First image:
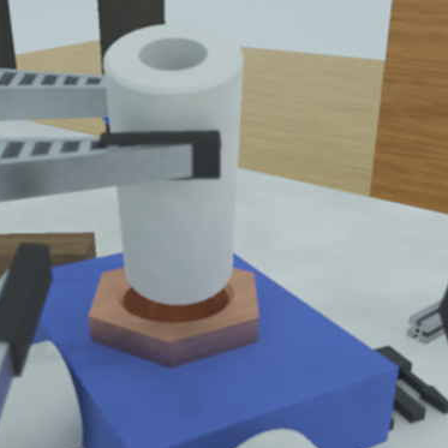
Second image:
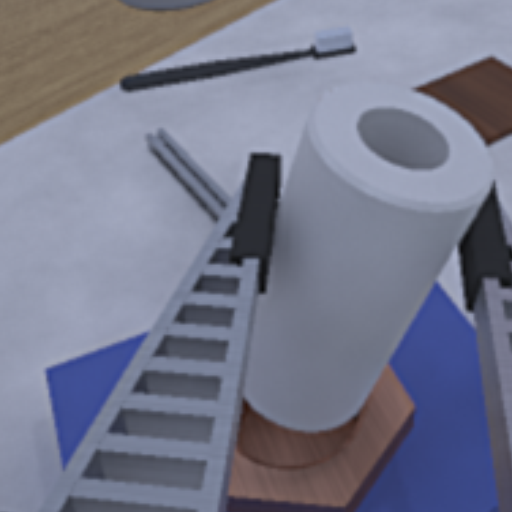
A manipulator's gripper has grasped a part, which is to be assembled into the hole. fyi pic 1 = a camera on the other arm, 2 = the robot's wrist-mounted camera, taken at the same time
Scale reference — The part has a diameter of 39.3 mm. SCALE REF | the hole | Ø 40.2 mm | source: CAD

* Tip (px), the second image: [300, 365]
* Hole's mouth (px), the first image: [175, 293]
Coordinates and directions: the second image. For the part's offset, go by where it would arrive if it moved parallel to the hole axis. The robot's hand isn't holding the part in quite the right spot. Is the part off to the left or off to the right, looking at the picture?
It's off to the right.
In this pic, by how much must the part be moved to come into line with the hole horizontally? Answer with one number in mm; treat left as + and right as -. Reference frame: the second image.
+3.8 mm
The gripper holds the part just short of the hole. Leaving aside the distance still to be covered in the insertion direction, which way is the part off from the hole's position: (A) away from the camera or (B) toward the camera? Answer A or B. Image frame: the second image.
A
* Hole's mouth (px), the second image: [290, 396]
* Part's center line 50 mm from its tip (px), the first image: [175, 150]
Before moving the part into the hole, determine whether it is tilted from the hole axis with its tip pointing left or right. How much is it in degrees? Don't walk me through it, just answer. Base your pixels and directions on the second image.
Left, 17.9°
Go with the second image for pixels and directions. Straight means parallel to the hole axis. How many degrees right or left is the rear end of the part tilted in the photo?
17.9° right.
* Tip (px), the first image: [178, 265]
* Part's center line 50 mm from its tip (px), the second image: [355, 244]
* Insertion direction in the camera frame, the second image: [0.08, 0.75, 0.65]
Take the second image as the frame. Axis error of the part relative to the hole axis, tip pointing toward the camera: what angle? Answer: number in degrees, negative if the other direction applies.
-3.3
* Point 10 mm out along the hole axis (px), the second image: [288, 376]
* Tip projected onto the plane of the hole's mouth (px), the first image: [179, 297]
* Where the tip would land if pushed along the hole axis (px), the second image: [303, 392]
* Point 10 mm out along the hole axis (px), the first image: [174, 269]
